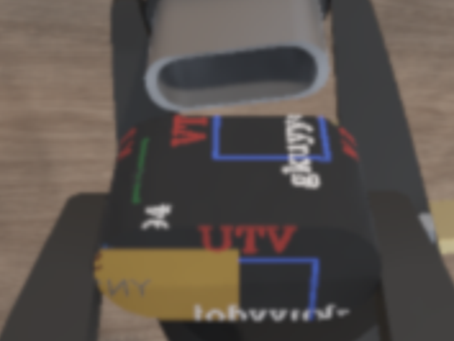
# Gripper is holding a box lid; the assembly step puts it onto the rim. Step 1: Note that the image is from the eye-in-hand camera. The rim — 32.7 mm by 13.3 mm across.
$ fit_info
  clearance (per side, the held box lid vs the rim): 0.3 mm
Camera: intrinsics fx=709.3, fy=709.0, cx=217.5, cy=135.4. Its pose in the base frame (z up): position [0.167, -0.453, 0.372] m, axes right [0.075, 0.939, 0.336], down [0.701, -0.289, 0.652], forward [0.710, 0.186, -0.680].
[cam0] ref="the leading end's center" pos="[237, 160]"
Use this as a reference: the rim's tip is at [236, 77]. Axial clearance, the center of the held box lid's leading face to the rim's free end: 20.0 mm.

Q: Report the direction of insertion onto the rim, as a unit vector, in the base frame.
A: [0.00, 0.35, -0.94]
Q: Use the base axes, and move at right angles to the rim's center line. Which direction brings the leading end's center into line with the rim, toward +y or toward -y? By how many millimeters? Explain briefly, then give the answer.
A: Move to the right ≈ 0.0 mm, along [0.05, 0.94, 0.35]
Move further from the camera ≈ 0.0 mm, along [1.00, -0.05, -0.02]
y: 0.0 × 0.94 + 0.0 × -0.05 = 0.0 mm
Answer: 0.0 mm
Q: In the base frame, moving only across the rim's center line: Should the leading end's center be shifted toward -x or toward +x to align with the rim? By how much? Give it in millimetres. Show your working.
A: Move to the right ≈ 0.0 mm, along [0.05, 0.94, 0.35]
Move further from the camera ≈ 0.0 mm, along [1.00, -0.05, -0.02]
x: 0.0 × 0.05 + 0.0 × 1.0 = 0.0 mm
Answer: 0.0 mm
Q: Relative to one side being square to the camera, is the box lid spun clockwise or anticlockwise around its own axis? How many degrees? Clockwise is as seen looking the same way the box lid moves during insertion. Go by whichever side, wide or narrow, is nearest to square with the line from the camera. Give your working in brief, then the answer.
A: Across its leading end, its midline runs from [118, 161] to [356, 160]
Square to the camera, that would run from [118, 161] to [356, 160]
So it's rolled about 0°
Answer: 0°
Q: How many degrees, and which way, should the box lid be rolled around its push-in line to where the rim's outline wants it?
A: 8° counterclockwise.
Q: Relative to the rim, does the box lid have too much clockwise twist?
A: Yes.
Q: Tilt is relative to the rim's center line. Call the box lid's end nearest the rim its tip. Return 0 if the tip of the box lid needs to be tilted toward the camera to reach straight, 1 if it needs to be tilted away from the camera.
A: 0
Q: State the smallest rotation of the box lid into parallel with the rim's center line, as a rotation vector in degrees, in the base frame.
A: [0, 7, 3]
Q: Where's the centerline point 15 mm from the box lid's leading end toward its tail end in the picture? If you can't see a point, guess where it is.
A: [237, 229]
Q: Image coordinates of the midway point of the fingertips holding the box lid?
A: [237, 200]
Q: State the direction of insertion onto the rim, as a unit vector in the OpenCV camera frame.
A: [0.01, -0.71, 0.70]
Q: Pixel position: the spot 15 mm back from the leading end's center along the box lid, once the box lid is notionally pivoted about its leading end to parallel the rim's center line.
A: [237, 238]
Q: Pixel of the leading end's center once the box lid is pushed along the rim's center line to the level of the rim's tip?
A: [236, 77]
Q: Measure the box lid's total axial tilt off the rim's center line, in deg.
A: 7
